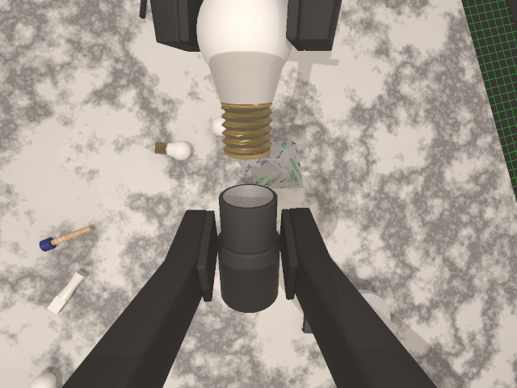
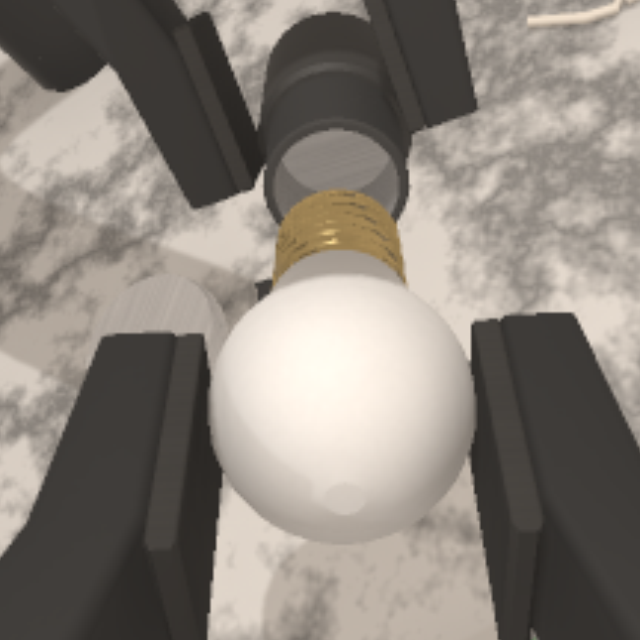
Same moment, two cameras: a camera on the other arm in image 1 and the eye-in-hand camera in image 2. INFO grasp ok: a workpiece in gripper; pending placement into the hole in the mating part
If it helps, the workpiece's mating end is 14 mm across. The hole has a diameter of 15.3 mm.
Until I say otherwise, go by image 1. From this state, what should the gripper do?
It's lined up and straight, so push it straight in.
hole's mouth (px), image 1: (248, 195)
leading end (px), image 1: (247, 152)
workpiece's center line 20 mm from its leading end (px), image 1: (246, 75)
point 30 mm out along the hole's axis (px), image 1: (246, 90)
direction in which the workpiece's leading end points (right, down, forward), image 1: [0.00, 0.90, 0.44]
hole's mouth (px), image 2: (336, 188)
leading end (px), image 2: (338, 242)
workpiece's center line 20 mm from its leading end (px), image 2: (340, 346)
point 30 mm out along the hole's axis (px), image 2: (340, 325)
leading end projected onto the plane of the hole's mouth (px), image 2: (336, 188)
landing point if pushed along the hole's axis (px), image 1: (248, 195)
